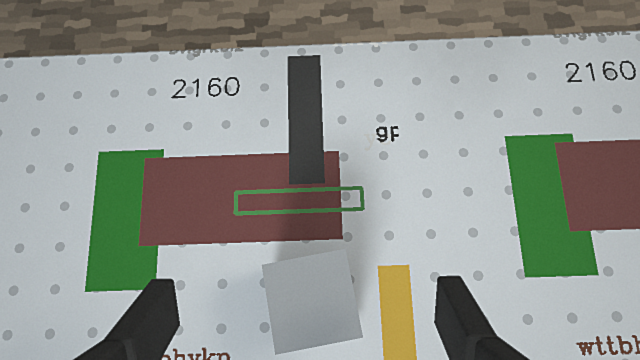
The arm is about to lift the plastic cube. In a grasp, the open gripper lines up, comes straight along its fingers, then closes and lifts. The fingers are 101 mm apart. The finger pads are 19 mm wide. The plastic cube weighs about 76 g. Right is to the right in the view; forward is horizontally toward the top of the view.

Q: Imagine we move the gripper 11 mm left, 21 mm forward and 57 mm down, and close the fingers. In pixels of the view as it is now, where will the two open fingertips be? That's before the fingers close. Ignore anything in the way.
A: (199, 256) and (385, 254)

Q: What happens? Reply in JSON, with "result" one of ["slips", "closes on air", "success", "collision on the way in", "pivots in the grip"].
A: {"result": "success"}
